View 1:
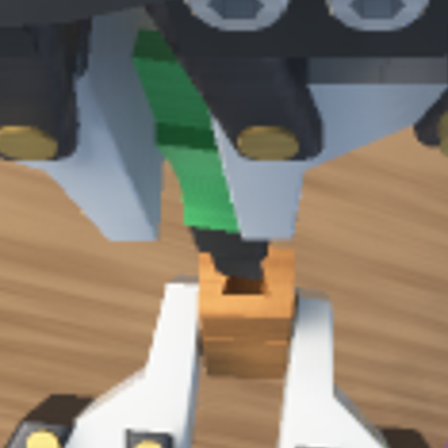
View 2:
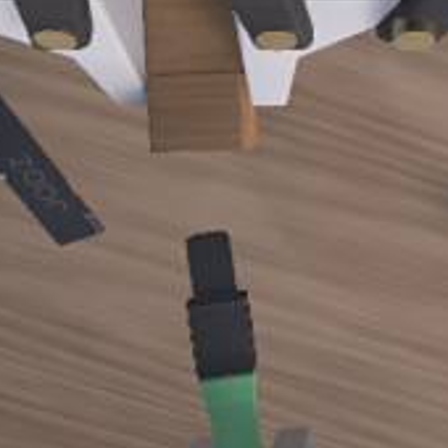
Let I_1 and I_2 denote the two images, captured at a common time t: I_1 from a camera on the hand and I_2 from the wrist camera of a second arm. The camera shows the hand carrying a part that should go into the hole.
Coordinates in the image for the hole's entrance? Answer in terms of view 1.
(246, 281)
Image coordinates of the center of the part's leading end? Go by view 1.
(243, 265)
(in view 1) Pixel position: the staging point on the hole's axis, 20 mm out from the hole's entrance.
(244, 222)
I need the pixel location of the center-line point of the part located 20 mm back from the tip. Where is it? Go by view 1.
(223, 197)
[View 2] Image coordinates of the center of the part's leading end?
(207, 234)
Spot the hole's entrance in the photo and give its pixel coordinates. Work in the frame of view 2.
(205, 148)
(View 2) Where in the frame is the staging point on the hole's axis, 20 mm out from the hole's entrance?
(212, 285)
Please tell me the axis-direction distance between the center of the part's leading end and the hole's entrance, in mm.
11.9
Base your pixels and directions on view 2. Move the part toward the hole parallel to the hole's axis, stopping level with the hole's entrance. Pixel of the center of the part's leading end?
(203, 149)
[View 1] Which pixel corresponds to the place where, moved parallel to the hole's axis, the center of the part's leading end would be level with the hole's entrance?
(244, 297)
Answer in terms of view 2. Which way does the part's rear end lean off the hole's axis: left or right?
Right
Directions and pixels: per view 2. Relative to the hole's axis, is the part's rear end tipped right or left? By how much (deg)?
6 degrees right
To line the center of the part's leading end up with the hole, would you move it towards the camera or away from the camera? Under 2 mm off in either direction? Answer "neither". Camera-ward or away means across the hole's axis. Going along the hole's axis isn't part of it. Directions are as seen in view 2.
Away
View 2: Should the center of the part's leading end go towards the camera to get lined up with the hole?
No
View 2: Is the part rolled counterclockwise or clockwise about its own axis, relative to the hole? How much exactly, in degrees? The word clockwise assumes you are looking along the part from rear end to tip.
9 degrees clockwise
